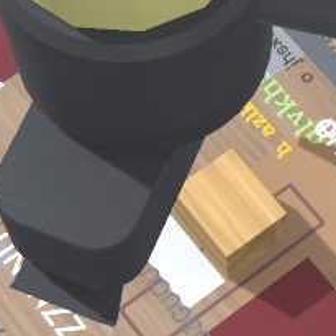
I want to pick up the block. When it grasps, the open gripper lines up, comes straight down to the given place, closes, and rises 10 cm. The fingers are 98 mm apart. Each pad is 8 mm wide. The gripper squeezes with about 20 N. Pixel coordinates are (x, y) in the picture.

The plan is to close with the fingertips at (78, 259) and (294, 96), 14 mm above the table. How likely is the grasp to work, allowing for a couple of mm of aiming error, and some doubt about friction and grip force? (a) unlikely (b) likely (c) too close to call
c
